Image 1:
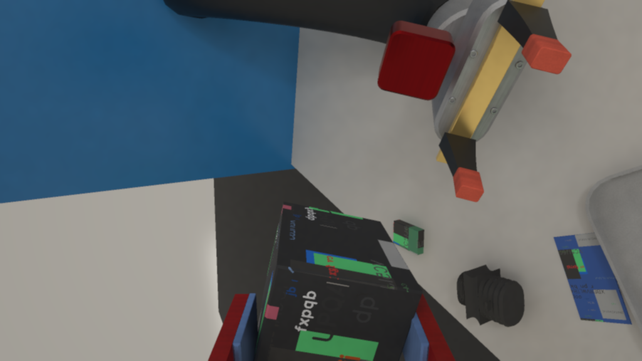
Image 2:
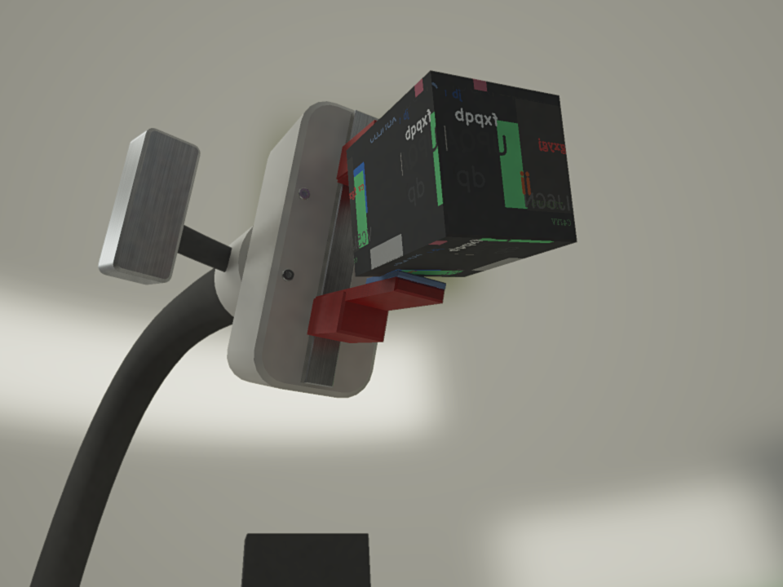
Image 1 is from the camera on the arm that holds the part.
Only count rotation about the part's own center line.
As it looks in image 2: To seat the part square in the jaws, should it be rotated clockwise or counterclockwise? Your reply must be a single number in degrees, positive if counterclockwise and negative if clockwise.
-13.5
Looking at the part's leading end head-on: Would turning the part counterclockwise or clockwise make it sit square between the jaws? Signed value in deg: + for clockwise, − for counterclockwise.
13.5
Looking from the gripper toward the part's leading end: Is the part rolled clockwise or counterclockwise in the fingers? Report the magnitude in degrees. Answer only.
13.5 degrees clockwise
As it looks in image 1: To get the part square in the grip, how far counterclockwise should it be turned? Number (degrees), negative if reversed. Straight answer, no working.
13.5
